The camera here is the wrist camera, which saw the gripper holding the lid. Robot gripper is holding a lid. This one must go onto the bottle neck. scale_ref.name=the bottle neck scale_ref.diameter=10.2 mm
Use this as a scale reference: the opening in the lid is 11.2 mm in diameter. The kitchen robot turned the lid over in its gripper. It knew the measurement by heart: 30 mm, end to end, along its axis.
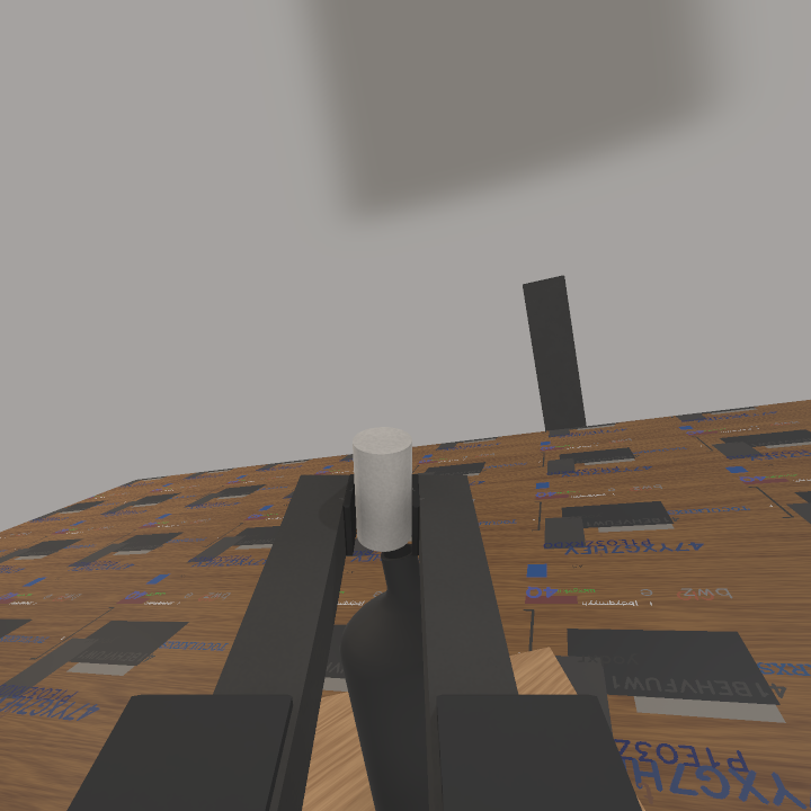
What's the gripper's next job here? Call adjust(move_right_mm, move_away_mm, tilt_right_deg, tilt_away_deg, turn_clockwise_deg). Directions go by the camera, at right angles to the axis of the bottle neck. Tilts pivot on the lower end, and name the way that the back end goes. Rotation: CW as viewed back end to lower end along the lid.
adjust(2.8, -5.7, -9, 17, 0)

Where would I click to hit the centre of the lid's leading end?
[384, 533]

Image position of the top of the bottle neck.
[398, 551]

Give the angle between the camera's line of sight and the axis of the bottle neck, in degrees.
66°

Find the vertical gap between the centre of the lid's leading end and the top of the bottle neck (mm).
3.6 mm

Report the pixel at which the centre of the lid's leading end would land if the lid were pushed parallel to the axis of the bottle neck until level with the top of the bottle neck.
[386, 545]

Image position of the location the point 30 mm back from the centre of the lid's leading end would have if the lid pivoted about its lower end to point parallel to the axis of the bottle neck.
[363, 433]
